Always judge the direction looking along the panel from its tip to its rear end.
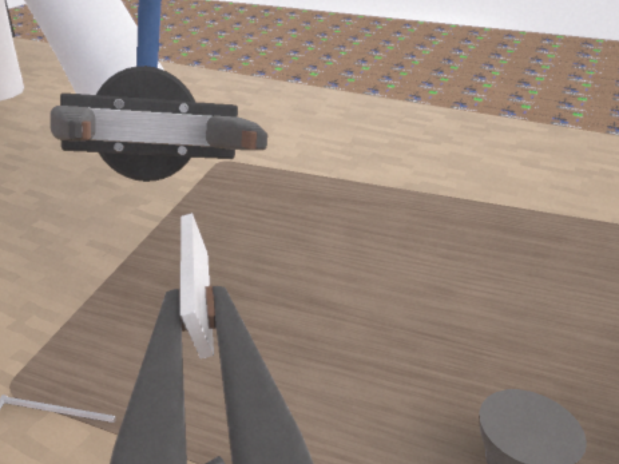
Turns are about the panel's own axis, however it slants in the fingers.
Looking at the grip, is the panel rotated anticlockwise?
no
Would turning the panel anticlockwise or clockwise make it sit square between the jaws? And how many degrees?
anticlockwise, 15°
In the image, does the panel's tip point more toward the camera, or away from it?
away
